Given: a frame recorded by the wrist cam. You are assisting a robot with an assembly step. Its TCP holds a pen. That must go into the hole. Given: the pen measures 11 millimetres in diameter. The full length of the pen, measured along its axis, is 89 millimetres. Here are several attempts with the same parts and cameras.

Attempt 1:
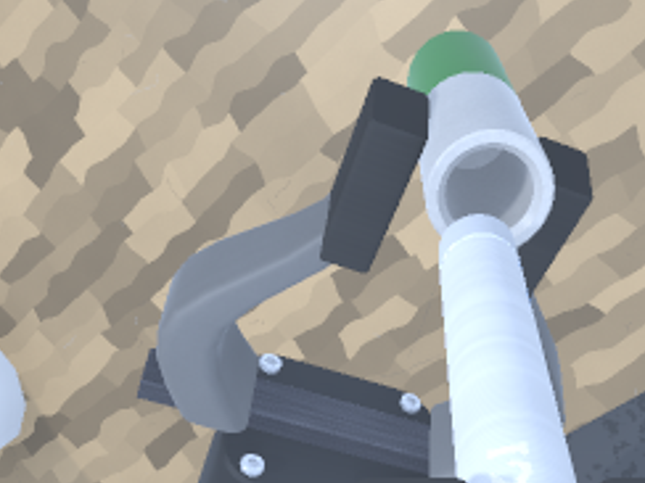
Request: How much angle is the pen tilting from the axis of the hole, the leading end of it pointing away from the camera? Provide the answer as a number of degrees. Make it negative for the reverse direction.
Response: 2

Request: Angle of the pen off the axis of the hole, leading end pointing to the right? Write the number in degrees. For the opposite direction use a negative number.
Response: 2

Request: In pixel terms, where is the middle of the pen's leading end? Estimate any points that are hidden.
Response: (476, 248)

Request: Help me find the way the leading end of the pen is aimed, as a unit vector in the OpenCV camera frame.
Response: [0.02, -0.58, 0.81]

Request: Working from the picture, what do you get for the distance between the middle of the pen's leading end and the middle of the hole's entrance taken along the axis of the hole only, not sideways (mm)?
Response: 6.7 mm

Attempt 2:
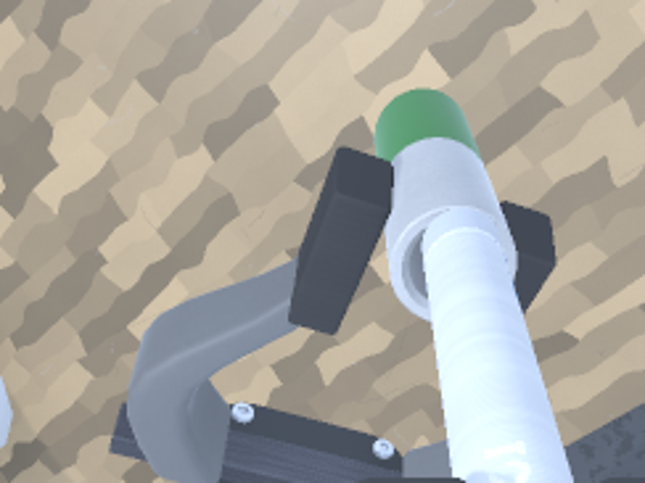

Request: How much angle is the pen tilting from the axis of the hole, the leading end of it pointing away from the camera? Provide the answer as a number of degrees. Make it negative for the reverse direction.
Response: 0

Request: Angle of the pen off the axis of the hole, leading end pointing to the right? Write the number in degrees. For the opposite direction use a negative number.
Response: 1

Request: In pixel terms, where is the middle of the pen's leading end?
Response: (459, 242)

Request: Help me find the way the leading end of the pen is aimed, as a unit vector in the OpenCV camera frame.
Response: [-0.02, -0.59, 0.80]

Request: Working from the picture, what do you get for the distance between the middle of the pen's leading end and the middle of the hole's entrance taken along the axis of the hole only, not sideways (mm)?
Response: 1.9 mm

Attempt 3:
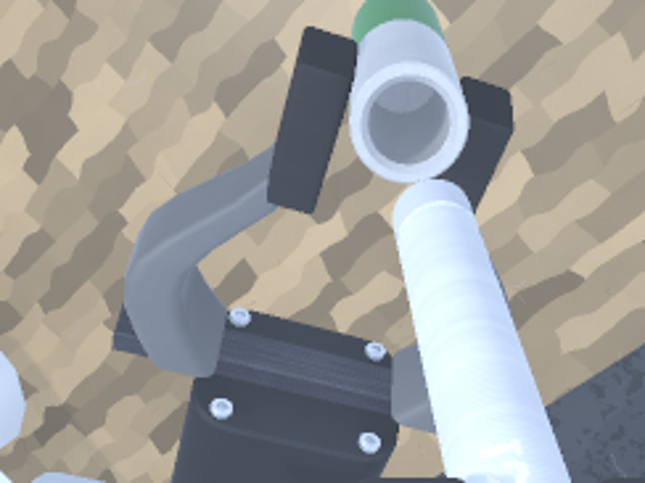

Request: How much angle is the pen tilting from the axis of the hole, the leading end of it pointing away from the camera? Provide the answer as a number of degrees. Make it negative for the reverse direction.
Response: -5

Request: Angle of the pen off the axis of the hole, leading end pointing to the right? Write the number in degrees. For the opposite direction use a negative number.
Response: -3

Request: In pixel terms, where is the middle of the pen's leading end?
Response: (430, 213)

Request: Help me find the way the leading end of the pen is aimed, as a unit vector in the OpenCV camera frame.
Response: [-0.09, -0.65, 0.76]

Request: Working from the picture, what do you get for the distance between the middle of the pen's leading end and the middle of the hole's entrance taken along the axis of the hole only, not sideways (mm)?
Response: 24.6 mm

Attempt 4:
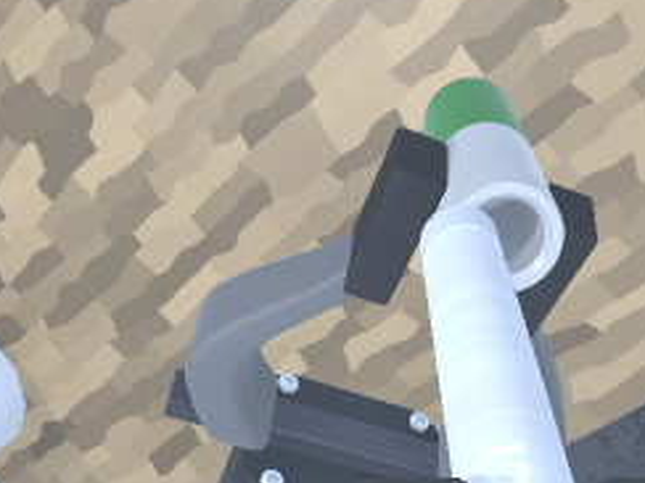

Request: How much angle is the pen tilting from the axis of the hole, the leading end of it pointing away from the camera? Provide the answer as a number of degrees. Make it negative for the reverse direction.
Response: 0

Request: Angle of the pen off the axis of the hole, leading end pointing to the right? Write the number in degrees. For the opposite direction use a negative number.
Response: 0

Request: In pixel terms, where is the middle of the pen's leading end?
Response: (458, 239)

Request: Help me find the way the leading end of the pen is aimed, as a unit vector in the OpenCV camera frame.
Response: [-0.02, -0.60, 0.80]

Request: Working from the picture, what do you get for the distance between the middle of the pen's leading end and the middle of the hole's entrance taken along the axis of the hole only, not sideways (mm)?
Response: 14.3 mm

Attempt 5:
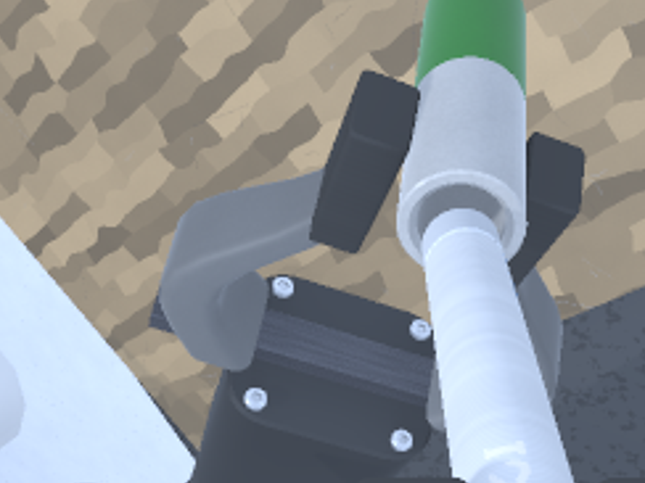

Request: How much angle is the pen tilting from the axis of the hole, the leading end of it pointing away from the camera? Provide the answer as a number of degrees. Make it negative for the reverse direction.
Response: 15

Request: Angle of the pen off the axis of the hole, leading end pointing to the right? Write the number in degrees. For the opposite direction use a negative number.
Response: -7

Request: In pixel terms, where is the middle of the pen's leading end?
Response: (459, 242)

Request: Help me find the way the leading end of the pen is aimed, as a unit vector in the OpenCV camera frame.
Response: [-0.02, -0.59, 0.80]

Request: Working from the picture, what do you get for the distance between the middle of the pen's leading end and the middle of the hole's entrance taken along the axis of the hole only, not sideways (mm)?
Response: 3.5 mm

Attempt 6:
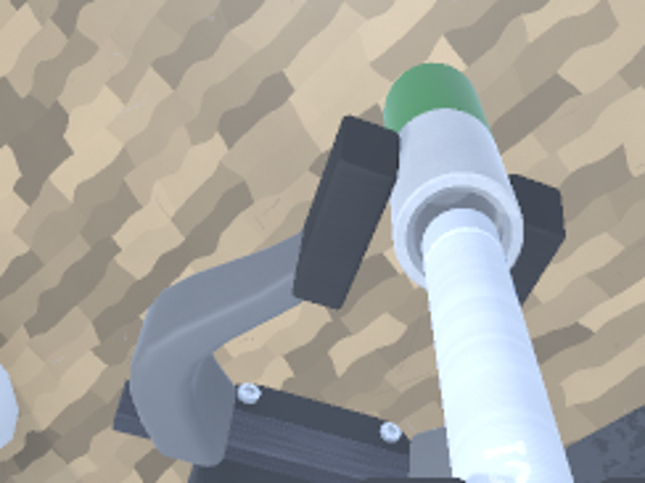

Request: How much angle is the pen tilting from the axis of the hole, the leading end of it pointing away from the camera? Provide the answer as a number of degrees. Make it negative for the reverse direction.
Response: 0

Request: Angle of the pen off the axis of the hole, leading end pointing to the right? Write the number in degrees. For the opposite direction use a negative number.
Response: 0

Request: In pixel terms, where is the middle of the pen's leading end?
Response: (459, 242)

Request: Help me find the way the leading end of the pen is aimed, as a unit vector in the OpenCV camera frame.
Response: [-0.02, -0.59, 0.80]

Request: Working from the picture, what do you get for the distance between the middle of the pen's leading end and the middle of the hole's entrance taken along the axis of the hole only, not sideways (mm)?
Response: 1.8 mm
